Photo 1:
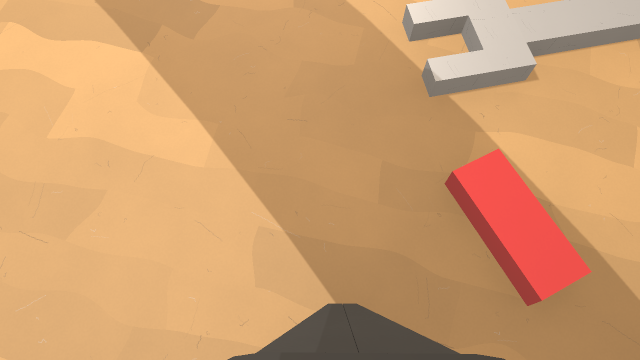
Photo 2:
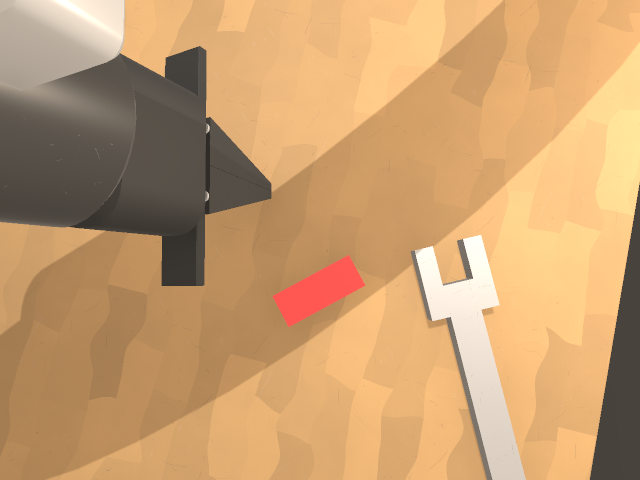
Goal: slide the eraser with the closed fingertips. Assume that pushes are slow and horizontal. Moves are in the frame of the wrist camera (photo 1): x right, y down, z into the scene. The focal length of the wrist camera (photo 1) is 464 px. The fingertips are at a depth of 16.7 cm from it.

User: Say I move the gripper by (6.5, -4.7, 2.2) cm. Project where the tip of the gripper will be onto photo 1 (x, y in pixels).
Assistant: (499, 187)

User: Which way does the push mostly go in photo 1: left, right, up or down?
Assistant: right

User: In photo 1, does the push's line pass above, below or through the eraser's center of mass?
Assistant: Above it

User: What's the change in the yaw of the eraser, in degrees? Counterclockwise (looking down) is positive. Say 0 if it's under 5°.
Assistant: -30

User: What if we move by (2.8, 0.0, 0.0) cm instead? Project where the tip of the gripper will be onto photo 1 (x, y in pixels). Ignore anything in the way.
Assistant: (419, 317)

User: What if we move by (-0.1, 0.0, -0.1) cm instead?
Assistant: (338, 318)
